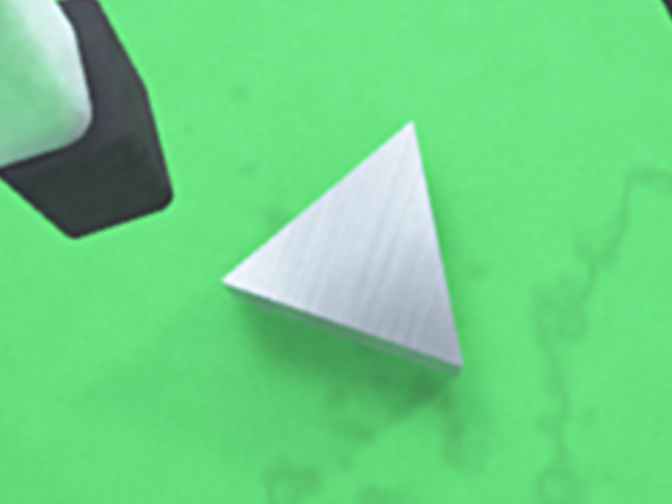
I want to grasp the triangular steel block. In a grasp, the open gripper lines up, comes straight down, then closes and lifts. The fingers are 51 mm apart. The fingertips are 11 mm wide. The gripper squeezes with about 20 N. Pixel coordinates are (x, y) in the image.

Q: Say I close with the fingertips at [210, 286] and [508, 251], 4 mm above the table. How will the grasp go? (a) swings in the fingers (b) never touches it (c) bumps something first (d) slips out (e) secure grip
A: e
